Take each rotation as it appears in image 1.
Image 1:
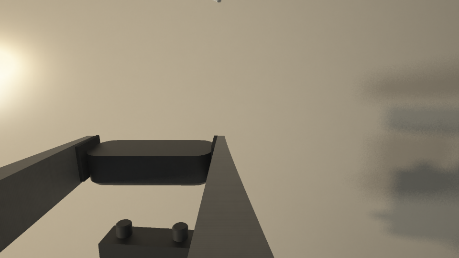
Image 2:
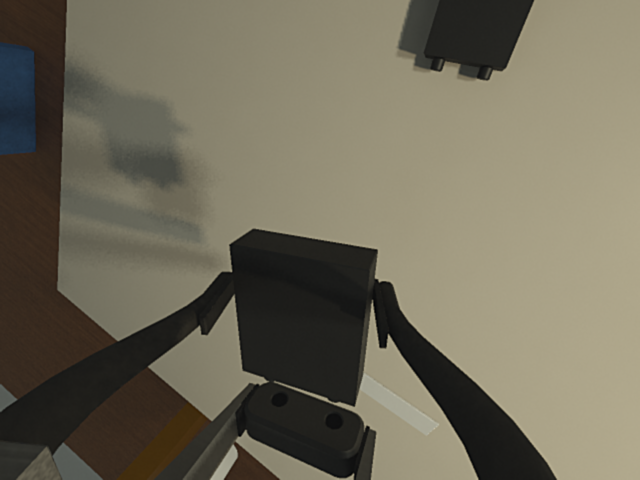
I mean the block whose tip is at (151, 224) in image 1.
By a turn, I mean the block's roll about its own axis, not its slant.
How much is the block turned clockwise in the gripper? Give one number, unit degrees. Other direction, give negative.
-14
